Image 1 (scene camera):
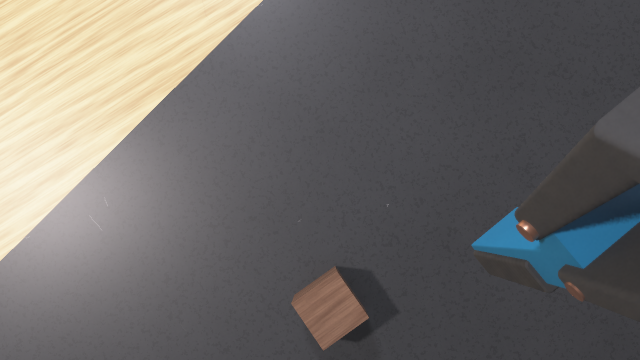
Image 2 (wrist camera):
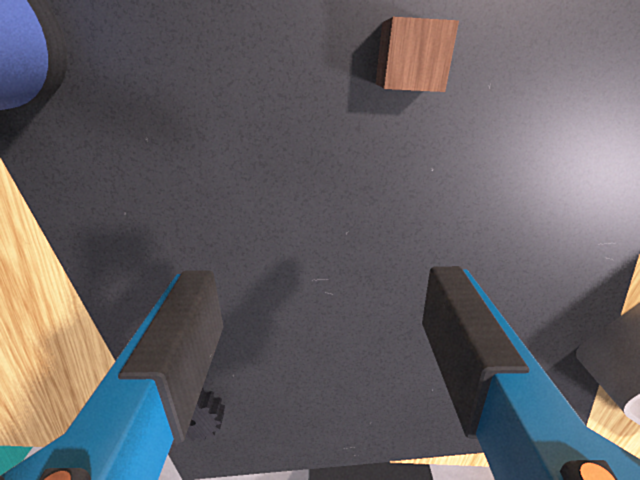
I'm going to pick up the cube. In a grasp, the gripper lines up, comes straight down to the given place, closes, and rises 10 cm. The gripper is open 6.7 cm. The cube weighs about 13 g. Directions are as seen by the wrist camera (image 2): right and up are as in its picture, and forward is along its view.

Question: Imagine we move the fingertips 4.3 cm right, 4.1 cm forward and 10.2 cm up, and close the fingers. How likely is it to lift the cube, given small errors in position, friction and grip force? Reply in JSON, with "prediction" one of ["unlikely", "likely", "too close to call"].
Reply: {"prediction": "too close to call"}

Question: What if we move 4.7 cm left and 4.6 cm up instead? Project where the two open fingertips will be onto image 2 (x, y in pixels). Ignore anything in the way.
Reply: (74, 157) and (280, 154)

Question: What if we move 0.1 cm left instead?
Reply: (215, 300) and (420, 296)
